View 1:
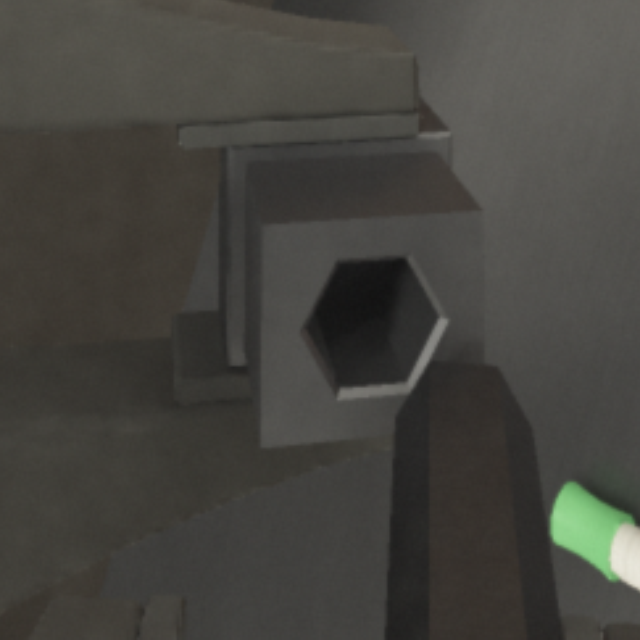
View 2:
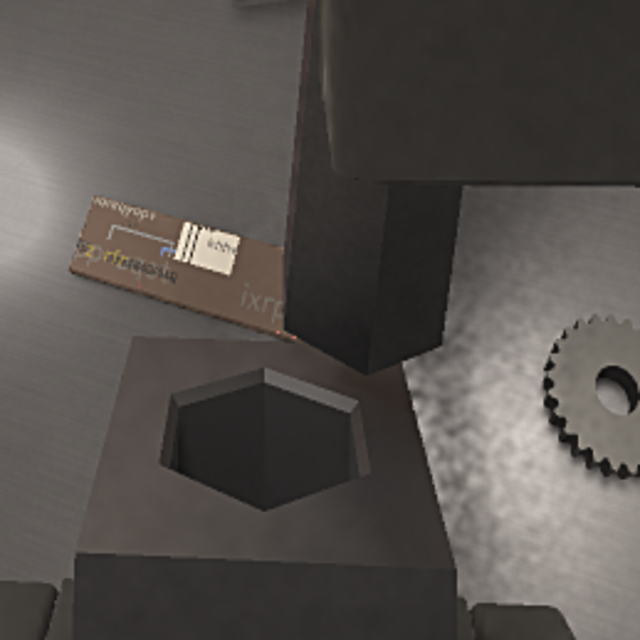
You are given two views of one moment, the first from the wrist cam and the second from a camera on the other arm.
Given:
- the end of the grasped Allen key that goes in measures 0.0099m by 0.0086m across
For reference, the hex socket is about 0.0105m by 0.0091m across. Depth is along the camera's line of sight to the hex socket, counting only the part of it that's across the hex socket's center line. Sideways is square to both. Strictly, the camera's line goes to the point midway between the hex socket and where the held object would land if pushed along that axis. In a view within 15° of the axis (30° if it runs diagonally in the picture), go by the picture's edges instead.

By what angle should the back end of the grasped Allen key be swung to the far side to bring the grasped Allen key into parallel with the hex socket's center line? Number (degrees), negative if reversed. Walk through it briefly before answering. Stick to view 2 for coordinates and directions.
If it were straight, the grasped Allen key would be seen about 65° from end-on
It's seen about 50° from end-on
Its back end leans 65 - 50 = 15° to the near side, so its leading end points to the far side
Answer: 15
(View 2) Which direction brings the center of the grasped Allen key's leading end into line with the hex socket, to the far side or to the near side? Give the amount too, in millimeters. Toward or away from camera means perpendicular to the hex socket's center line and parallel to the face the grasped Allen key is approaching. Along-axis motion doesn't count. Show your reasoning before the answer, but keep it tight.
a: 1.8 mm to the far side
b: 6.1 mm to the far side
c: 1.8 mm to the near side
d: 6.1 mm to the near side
View 2: leading end at (357, 312), hex socket at (264, 430)
View 1: leading end at (463, 417), hex socket at (374, 326)
Let g be the gap along the axis, d the offset away from view 2's camera, and s the offset to the right in view 2
s ≈ 4.9 mm
In view 2 it looks 5.6 mm out along the axis: 0.86 g + 0.5 d - 0.02 s = 5.6
In view 1 it looks 3.3 mm across the axis (right is positive): 0.9 d - 0.45 s = 3.3
Solving: g = 3.1 mm, d = 6.1 mm
Answer: d
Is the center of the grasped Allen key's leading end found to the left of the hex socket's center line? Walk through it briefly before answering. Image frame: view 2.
Leading end at (357, 312), hex socket at (264, 430)
Gap along the axis ≈ 3.1 mm
Pushed straight in, it lands at (357, 369)
Its miss has a component of 92.6 px right
Scale that way ≈ 18.87 px/mm
Offset = 92.6 / 18.87 = 4.9 mm
Answer: No
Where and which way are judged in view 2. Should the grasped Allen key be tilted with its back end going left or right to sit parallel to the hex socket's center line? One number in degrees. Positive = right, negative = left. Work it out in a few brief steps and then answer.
Leading end at (357, 312)
10 mm back along its center line: (375, 153)
If it were straight, that would be at (357, 130)
The difference has a component of 15.3 px right
At about 17.98 px/mm, that's 15.3 / 17.98 = 0.9 mm
Its back end leans asin(0.9 / 10) = 5° that way, so its leading end points left
Answer: -5
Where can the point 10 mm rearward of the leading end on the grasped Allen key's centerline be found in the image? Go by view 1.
(468, 527)
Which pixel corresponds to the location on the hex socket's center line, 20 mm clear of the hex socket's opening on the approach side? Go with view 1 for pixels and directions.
(454, 515)
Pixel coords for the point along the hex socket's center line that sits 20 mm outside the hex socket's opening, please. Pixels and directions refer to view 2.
(268, 24)
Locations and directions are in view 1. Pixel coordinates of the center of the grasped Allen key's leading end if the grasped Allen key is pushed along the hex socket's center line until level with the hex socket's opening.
(450, 392)
